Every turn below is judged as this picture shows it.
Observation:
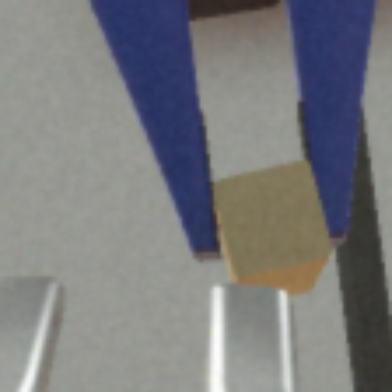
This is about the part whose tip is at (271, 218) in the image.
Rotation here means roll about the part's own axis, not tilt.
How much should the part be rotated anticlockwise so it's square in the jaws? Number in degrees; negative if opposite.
-7
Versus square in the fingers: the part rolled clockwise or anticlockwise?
anticlockwise
